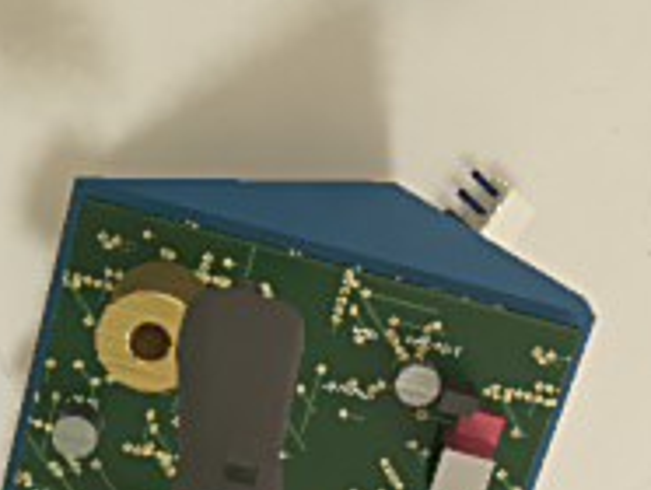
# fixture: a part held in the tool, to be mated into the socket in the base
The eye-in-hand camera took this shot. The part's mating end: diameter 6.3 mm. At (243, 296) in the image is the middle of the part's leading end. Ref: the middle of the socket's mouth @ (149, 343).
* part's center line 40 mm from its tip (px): (228, 477)
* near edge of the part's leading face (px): (249, 278)
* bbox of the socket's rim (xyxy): [127, 323, 170, 362]
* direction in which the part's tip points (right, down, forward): [-0.02, -0.33, 0.94]
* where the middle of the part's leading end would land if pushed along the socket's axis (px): (244, 294)

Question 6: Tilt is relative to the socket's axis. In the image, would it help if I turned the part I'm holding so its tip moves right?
Yes

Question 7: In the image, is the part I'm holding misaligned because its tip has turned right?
No

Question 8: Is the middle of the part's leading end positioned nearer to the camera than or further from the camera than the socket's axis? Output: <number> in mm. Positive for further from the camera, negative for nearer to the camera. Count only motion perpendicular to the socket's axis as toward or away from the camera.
-11.9

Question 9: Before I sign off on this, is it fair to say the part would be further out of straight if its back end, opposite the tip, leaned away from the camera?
Yes

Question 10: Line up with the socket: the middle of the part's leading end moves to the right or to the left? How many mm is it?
left, 11.6 mm

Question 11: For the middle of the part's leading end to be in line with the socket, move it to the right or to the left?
left
